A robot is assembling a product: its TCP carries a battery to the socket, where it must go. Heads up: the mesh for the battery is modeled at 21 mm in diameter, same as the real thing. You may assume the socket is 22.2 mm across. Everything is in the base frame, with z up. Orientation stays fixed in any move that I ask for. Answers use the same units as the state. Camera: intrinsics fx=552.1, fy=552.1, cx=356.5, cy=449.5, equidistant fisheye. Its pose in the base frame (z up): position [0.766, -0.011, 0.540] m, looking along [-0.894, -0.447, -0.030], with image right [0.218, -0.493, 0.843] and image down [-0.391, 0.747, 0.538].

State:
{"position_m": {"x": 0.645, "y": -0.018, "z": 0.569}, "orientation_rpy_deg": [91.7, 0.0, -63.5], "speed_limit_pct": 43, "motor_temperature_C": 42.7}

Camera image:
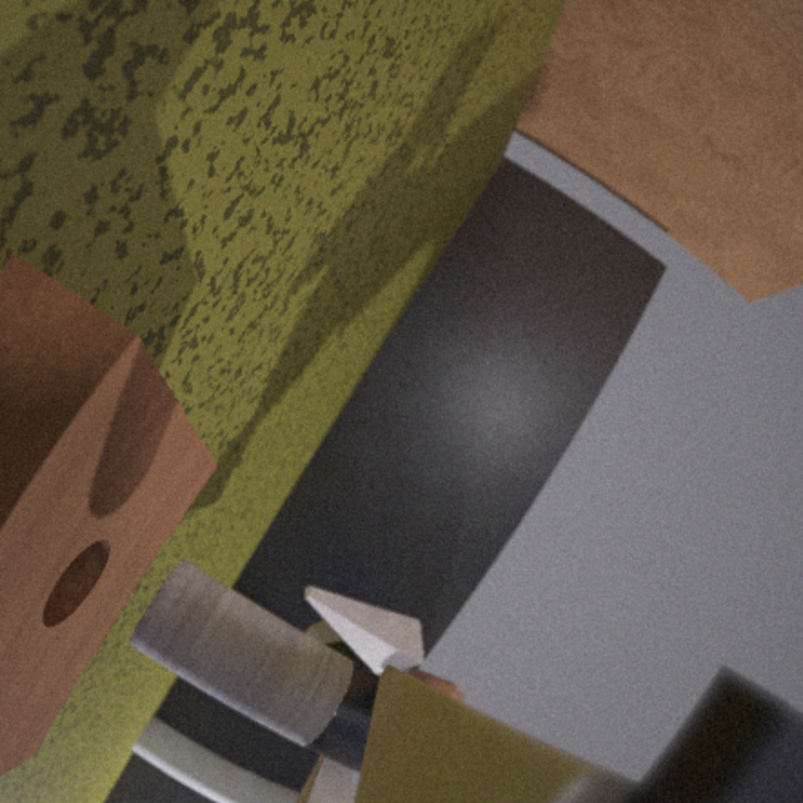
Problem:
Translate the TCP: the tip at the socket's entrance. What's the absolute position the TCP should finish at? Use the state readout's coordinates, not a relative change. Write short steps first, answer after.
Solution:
Now at {"x": 0.645, "y": -0.018, "z": 0.569}
Move by {"x": 0.002, "y": 0.007, "z": -0.015}
x: 0.645 + 0.002 = 0.647
y: -0.018 + 0.007 = -0.011
z: 0.569 - 0.015 = 0.554
Answer: {"x": 0.647, "y": -0.011, "z": 0.554}
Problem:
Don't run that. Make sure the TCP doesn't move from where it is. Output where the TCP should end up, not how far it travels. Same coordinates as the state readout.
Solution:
{"x": 0.645, "y": -0.018, "z": 0.569}
